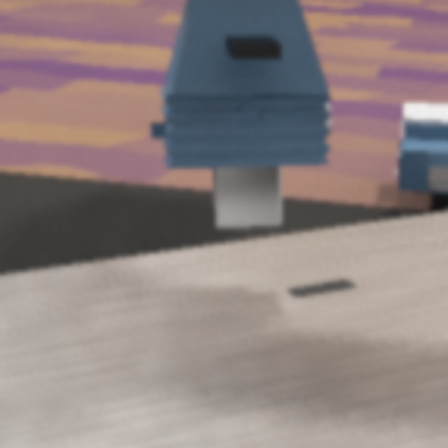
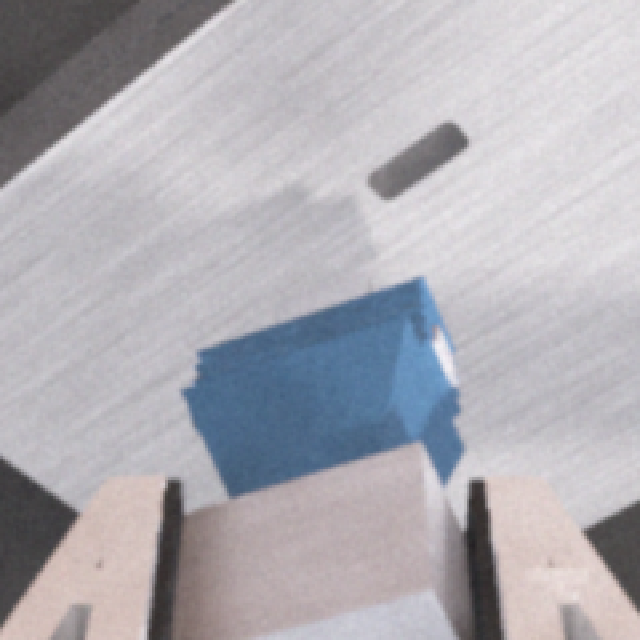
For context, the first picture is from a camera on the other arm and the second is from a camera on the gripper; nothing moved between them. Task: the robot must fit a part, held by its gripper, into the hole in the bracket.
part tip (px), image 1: (248, 224)
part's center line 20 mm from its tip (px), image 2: (325, 435)
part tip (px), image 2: (325, 295)
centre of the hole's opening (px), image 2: (417, 161)
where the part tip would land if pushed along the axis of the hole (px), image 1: (248, 299)
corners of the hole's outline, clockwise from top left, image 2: (361, 179), (450, 116), (474, 144), (386, 204)
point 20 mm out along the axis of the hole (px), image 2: (437, 294)
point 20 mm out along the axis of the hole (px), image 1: (326, 151)
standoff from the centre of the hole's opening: 11 mm
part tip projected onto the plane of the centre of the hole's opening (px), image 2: (320, 225)
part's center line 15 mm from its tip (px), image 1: (245, 110)
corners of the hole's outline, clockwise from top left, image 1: (284, 289), (347, 278), (359, 287), (296, 298)
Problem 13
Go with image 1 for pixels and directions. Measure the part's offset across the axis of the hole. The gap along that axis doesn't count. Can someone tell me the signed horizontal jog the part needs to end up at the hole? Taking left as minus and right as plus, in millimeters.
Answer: +10 mm
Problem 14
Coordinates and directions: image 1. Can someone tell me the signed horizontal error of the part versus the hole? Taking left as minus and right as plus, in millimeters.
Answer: -10 mm
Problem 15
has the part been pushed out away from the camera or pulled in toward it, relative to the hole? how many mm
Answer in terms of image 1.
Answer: pulled in toward the camera, 5 mm
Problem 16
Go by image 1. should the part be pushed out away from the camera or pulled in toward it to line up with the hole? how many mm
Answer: pushed out away from the camera, 5 mm
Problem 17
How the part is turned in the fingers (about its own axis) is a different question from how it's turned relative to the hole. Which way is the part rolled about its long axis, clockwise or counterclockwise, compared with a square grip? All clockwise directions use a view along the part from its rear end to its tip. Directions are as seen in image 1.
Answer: counterclockwise
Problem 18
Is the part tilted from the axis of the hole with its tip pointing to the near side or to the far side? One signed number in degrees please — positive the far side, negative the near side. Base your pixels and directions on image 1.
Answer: -4.3
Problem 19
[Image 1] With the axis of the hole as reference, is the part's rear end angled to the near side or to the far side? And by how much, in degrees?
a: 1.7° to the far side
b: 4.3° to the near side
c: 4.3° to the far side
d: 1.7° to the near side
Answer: c
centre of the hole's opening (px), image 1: (322, 288)
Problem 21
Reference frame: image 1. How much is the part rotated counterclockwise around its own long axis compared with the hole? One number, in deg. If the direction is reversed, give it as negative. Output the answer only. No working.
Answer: -17.1
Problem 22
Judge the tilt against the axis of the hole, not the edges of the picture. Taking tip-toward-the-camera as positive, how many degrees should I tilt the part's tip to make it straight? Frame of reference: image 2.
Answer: 4.1 degrees
